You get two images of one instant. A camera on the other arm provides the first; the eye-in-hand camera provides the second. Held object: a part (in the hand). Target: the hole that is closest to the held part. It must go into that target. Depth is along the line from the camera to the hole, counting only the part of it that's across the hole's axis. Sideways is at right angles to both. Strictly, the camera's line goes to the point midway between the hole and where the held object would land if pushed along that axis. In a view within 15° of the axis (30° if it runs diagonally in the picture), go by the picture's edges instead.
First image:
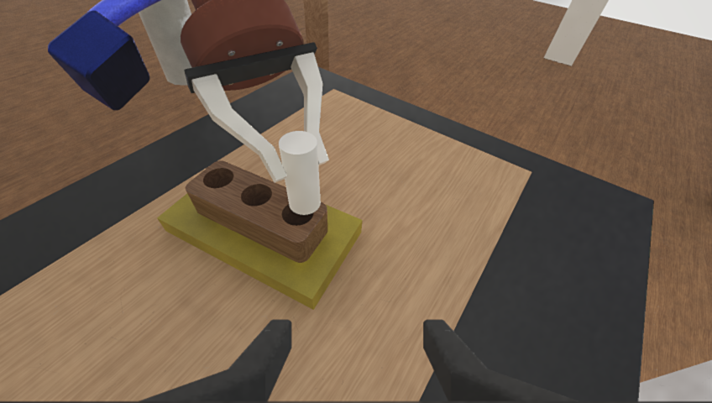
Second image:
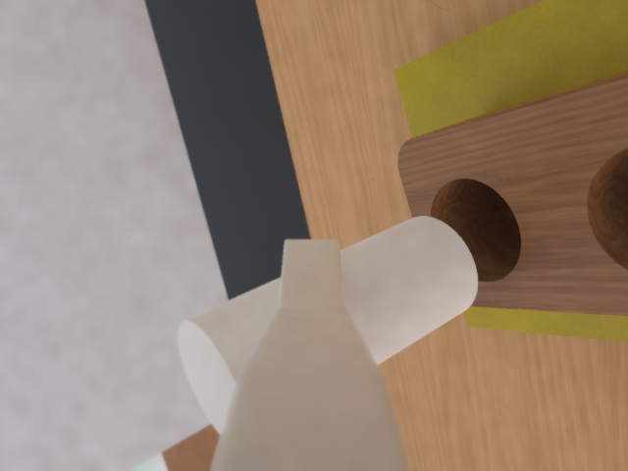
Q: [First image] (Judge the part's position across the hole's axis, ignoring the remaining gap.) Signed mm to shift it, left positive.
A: 7.0 mm
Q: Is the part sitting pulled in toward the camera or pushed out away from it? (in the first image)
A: Pushed out away from the camera, 0.8 mm.
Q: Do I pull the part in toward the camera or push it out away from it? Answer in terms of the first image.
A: Pull it in toward the camera, 0.8 mm.
